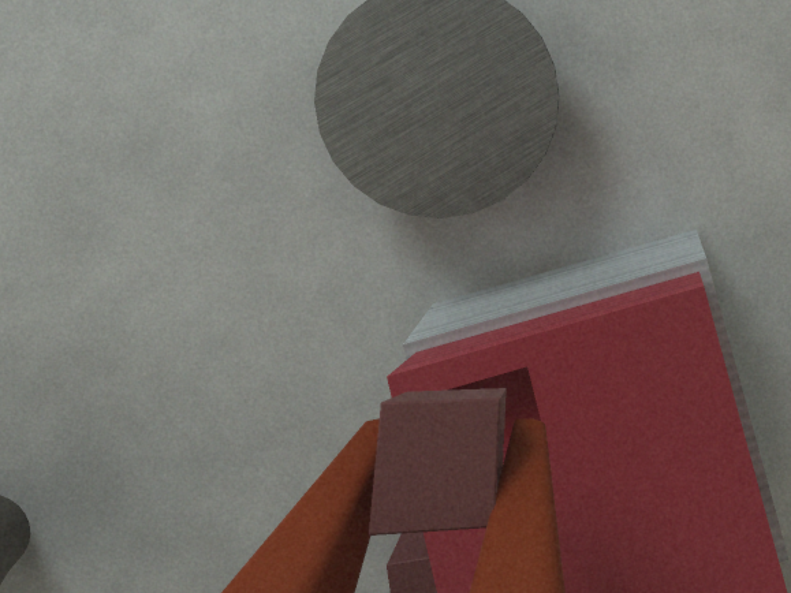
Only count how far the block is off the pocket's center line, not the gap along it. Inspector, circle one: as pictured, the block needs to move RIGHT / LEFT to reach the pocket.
Right
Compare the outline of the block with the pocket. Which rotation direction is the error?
Clockwise
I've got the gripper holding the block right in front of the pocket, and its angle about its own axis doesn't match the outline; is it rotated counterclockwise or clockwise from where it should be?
It's rotated 15° clockwise from where it should be.
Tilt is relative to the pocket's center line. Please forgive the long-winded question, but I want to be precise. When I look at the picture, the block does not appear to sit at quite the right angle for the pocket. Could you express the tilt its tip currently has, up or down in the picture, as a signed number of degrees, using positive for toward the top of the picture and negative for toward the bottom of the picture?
-13°
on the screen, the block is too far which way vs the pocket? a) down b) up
b
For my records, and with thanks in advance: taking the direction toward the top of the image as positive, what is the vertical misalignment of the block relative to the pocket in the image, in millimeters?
+6.0 mm
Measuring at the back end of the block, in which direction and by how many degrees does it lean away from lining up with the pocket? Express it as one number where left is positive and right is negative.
-9°
